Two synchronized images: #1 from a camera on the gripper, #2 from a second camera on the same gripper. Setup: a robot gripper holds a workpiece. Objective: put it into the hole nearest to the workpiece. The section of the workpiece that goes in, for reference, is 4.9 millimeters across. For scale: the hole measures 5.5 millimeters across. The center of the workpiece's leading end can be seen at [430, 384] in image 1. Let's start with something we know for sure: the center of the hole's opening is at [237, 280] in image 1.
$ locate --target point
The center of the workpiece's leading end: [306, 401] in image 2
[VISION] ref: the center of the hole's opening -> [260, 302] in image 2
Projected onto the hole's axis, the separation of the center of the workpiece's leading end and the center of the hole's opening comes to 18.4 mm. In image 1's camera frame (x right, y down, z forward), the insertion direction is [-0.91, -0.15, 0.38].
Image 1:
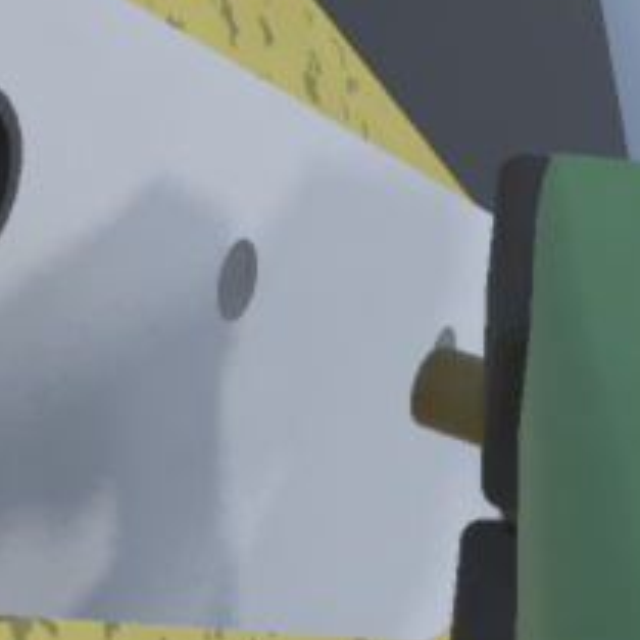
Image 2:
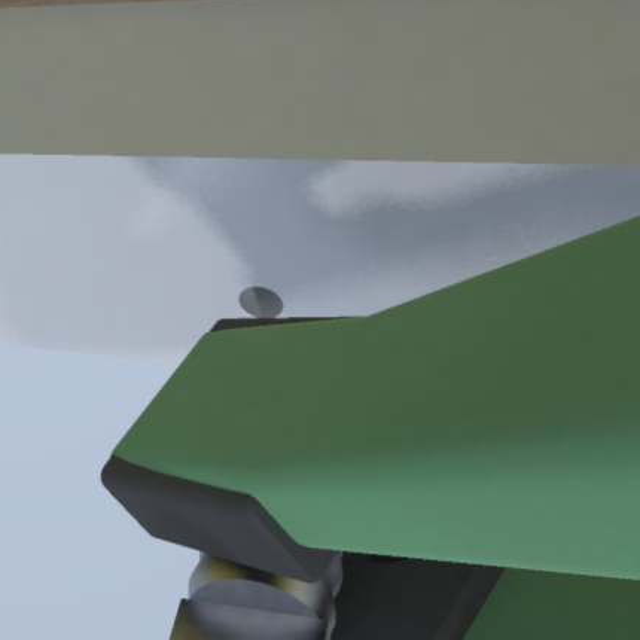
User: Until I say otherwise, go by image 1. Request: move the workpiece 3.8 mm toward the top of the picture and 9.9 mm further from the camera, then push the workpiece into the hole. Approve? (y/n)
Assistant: No. Swing the workpiece's rear end 6° toward the top of the picture and 3° further from the camera, pivoting on its tip. Then make that move, and slide it straight in.
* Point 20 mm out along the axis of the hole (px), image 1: [524, 338]
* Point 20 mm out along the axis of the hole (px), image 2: [220, 428]
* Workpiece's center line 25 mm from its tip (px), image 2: [263, 591]
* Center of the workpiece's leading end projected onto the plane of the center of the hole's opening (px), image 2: [338, 281]
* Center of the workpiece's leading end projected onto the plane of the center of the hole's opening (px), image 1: [154, 325]

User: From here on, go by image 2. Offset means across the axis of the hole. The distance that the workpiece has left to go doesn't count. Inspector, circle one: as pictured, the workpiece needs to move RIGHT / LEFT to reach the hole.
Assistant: Left
